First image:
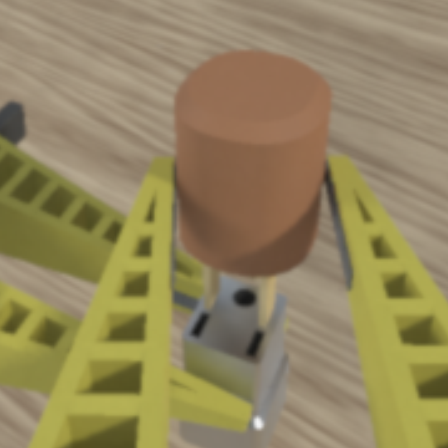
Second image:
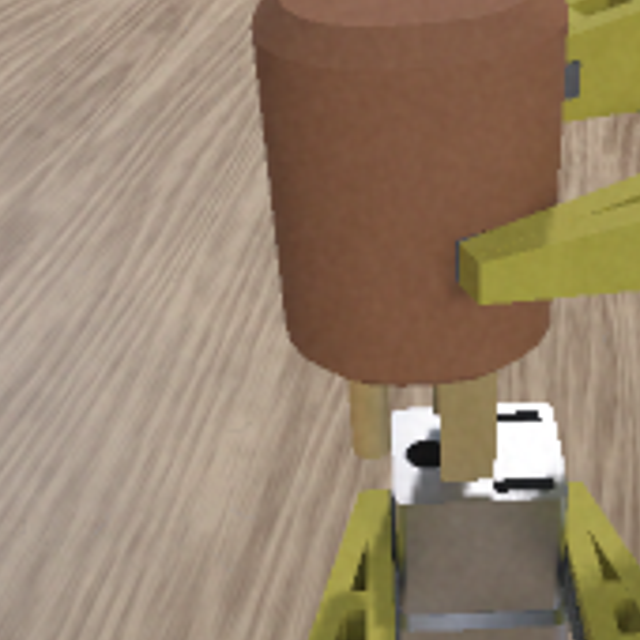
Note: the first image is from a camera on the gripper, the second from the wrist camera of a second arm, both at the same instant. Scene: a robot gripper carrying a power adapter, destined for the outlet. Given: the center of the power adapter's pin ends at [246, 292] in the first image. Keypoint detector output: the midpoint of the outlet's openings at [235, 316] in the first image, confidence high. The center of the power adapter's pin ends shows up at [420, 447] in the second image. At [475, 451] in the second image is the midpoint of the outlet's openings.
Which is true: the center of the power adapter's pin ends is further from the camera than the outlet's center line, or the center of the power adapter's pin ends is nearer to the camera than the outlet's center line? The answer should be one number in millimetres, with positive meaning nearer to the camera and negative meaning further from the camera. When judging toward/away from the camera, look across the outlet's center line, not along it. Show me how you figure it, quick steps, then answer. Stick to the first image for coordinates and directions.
The first image: tip at [246, 292], outlet at [235, 316]
The second image: tip at [420, 447], outlet at [475, 451]
Let g be the gap along the axis, d the offset away from the first image's camera, and s the offset to the right in the first image
s ≈ 2.2 mm
In the first image it looks 5.5 mm out along the axis: 0.65 g + 0.76 d - 0.01 s = 5.5
In the second image it looks 0.5 mm out along the axis: 0.76 g - 0.26 d + 0.59 s = 0.5
Solving: g = 1.1 mm, d = 6.3 mm
=> -6.3
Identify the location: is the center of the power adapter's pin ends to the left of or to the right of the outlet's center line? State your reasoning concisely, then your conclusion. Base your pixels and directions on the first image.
Tip at [246, 292], outlet at [235, 316]
Gap along the axis ≈ 1.1 mm
Pushed straight in, it lands at [246, 295]
Its miss has a component of 10.0 px to the right
Scale that way ≈ 4.5 px/mm
Offset = 10.0 / 4.5 = 2.2 mm
=> Right
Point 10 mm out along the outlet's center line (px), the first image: [236, 285]
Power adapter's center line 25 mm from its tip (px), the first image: [248, 209]
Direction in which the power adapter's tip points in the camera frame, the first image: [0.05, 0.83, 0.56]
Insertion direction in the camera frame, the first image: [0.05, 0.83, 0.56]
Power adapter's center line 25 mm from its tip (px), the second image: [415, 271]
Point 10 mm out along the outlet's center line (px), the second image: [476, 386]
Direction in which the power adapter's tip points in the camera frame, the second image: [0.07, 0.78, 0.62]
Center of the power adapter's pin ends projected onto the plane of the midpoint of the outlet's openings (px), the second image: [420, 454]
